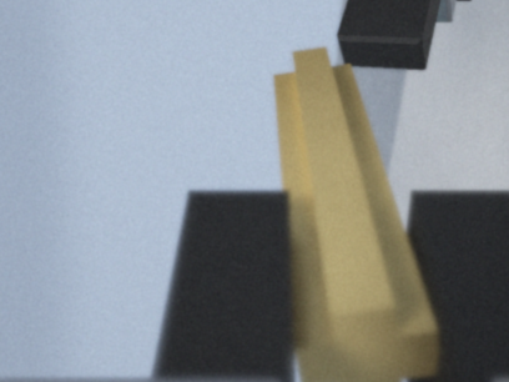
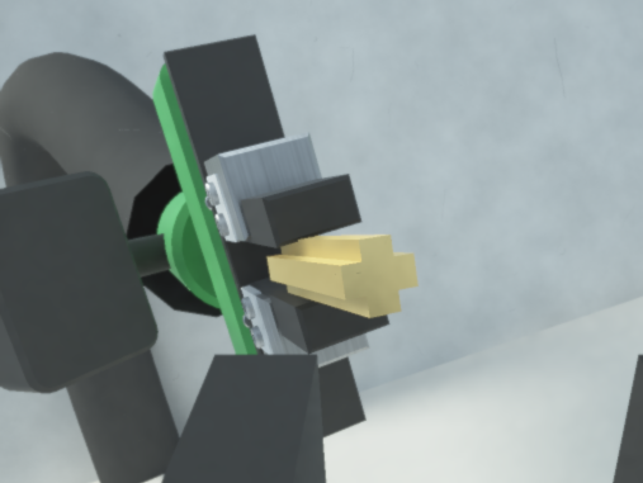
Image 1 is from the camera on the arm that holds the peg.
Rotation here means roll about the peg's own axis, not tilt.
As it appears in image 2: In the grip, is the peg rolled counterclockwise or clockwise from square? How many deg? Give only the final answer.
Clockwise, 8.1°
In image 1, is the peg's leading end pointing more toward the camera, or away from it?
Away
